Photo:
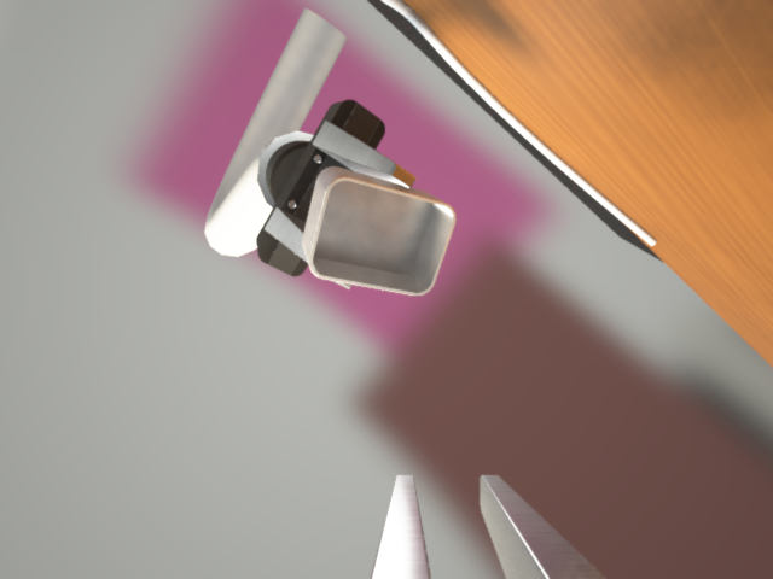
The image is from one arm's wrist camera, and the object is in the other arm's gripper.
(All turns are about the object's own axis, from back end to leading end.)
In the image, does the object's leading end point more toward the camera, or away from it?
Toward
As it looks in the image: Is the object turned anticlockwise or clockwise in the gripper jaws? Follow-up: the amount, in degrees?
Anticlockwise, 17°
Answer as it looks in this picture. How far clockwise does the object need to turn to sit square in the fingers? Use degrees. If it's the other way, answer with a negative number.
17
